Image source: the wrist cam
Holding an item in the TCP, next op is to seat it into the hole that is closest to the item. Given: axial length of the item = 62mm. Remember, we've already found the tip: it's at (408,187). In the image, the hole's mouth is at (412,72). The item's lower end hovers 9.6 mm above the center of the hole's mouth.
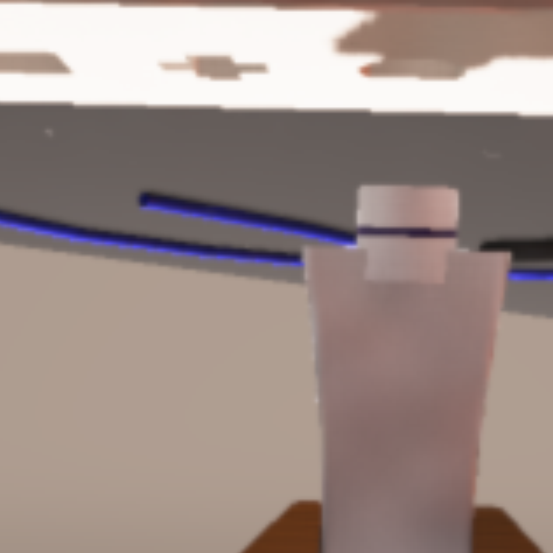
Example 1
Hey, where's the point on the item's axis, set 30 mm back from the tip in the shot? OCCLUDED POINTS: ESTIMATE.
(398,497)
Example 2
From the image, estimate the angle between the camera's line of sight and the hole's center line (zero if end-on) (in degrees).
77 degrees
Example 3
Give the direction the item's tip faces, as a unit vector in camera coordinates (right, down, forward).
[0.03, -0.98, -0.18]
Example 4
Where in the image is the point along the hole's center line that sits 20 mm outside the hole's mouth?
(406,291)
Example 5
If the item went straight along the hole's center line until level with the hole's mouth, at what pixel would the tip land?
(411,85)
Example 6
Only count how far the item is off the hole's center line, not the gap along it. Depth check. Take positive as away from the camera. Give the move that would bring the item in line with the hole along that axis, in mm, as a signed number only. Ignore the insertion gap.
-5.7
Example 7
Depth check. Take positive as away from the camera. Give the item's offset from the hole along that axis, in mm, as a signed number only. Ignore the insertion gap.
+5.7
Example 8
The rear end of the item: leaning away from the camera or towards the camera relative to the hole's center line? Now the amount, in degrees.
Away, 7 degrees
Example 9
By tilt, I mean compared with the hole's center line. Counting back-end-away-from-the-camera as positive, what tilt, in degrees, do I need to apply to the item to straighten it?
-7 degrees
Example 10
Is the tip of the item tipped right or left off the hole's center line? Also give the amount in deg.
0 degrees
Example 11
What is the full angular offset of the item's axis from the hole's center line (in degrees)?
7 degrees
